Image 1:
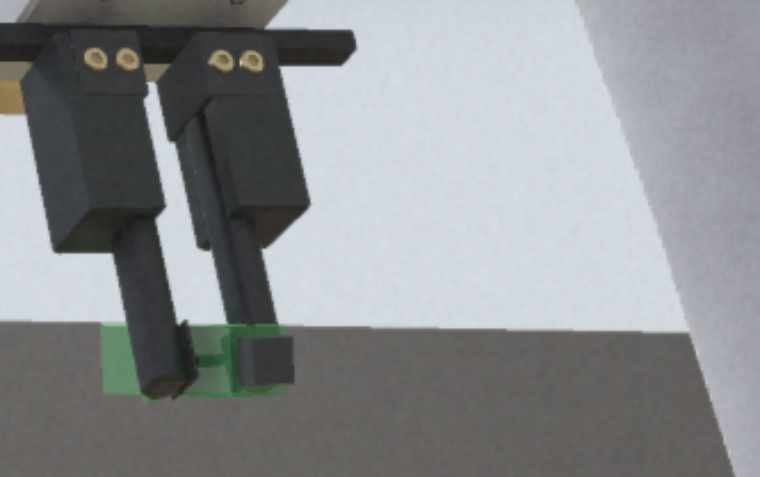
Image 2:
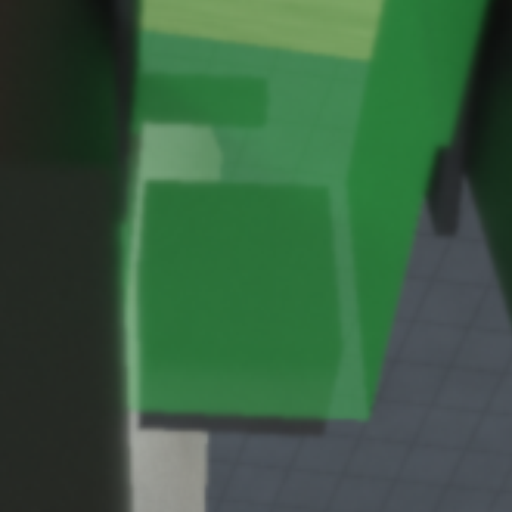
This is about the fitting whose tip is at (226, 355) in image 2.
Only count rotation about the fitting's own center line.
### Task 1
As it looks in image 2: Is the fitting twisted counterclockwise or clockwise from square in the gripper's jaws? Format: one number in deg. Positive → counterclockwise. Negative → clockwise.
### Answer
0
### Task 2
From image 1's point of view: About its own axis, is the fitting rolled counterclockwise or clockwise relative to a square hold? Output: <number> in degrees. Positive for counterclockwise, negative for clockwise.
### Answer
0
